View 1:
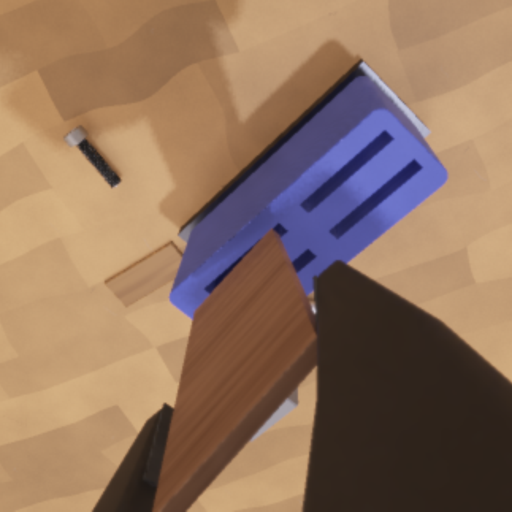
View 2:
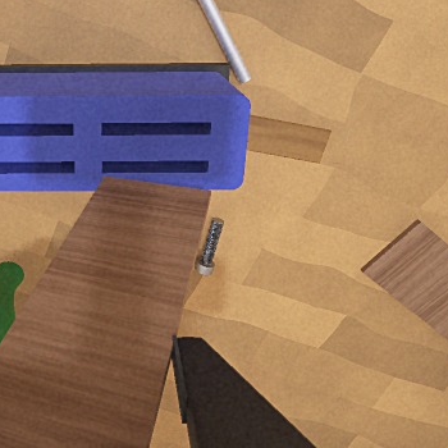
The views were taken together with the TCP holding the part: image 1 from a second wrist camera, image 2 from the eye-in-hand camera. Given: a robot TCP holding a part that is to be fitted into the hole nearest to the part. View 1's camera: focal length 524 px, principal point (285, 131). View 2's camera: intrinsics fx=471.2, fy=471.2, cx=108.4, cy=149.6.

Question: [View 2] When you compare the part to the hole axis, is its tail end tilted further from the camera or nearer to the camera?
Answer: Further
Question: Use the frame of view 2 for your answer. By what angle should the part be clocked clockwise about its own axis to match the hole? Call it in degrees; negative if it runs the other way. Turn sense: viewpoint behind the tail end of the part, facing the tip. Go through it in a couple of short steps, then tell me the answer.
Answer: Across its tip, its midline runs from (104, 179) to (211, 194)
Matched to the hole, that would run from (104, 179) to (211, 195)
So it's rolled about 1° anticlockwise
Final answer: 1
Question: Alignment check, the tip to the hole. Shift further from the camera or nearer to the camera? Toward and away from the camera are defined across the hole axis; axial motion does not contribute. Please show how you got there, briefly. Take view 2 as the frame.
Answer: View 2: tip at (156, 186), hole at (155, 166)
View 1: tip at (236, 272), hole at (244, 260)
Let g be the gap along the axis, d the offset away from view 2's camera, and s the offset to the right in view 2
s ≈ -1.2 mm
In view 2 it looks 6.8 mm out along the axis: 0.38 g + 0.92 d + 0.01 s = 6.8
In view 1 it looks 4.1 mm out along the axis: 0.56 g - 0.34 d + 0.76 s = 4.1
Solving: g = 10.7 mm, d = 3.0 mm
Final answer: Nearer
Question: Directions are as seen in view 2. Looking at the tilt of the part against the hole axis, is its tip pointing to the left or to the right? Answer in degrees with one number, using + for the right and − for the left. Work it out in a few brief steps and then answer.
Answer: Tip at (156, 186)
50 mm back along its center line: (110, 291)
If it were straight, that would be at (174, 271)
The difference has a component of 68.0 px to the left
At about 3.97 px/mm, that's 68.0 / 3.97 = 17.1 mm
Its tail end leans asin(17.1 / 50) = 20° that way, so its tip points to the right
Final answer: 20
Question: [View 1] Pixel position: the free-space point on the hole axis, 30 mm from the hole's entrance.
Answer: (237, 317)
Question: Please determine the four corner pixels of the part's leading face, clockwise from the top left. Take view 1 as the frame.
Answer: (271, 227), (278, 234), (201, 317), (194, 311)
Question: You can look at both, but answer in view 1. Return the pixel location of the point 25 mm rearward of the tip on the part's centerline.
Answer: (237, 295)
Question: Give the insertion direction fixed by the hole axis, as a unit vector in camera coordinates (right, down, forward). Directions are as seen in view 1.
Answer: [0.00, -0.34, 0.94]
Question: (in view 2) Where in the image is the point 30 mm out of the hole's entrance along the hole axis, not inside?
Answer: (163, 203)
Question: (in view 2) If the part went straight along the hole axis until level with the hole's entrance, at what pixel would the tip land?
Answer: (153, 174)
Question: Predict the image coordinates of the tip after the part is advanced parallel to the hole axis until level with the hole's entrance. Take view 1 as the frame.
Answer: (239, 254)
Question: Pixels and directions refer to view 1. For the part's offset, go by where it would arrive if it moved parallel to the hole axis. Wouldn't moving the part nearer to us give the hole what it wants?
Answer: No
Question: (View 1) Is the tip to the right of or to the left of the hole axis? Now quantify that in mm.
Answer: 2.2 mm left
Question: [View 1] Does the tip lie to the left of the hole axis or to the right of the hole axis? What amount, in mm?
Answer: 2.2 mm left
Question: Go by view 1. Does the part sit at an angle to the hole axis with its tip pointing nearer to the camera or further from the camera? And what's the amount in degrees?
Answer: 21° further
